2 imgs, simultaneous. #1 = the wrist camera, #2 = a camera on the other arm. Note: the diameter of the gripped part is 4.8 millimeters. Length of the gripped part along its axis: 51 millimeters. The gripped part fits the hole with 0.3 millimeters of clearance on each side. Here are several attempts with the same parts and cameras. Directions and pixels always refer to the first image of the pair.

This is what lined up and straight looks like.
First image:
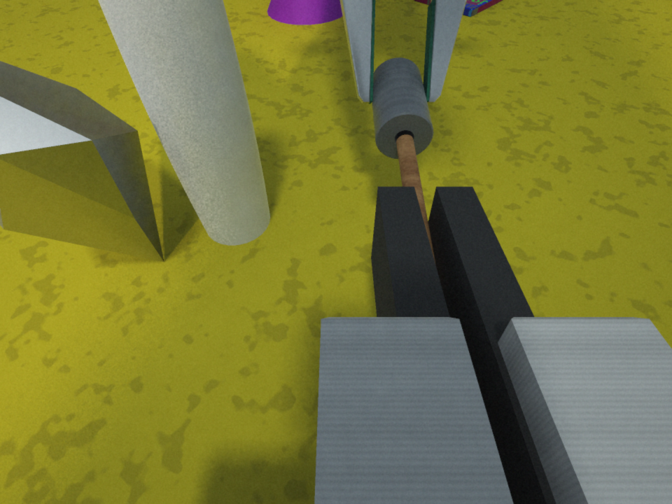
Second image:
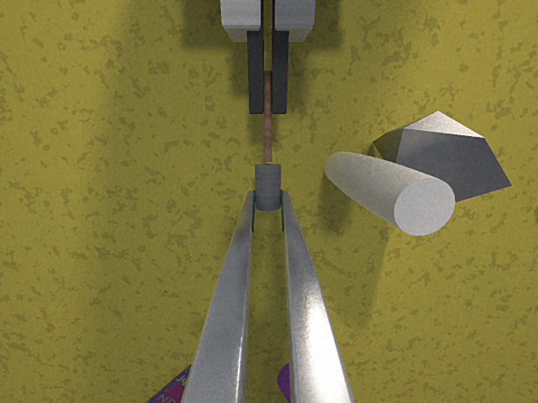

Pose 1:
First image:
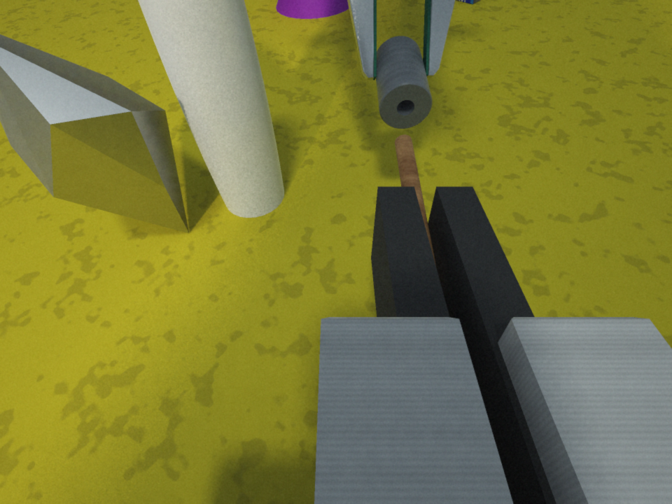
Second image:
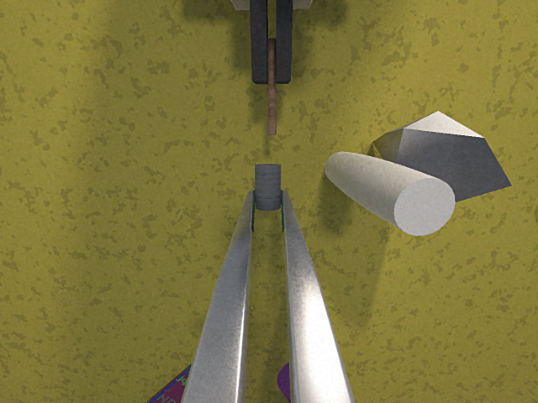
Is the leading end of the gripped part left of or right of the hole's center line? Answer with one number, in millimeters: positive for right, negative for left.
-2.3
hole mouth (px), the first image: (405, 107)
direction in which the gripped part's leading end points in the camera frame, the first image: [-0.01, -0.83, 0.55]
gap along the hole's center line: 17.4 mm

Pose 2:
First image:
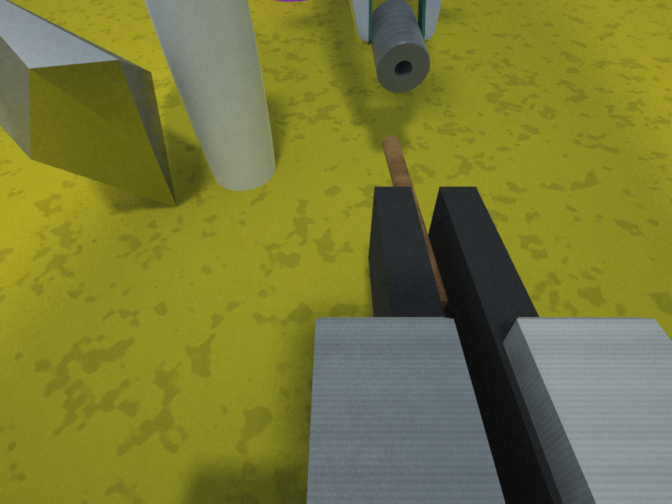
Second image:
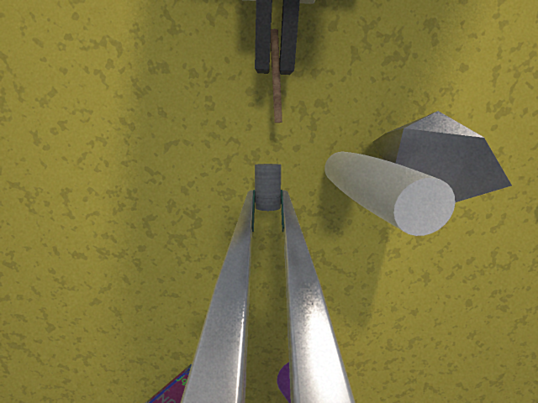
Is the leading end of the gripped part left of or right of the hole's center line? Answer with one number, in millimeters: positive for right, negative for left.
-8.3
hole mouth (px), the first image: (403, 69)
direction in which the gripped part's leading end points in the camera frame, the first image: [-0.11, -0.83, 0.55]
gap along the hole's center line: 25.3 mm
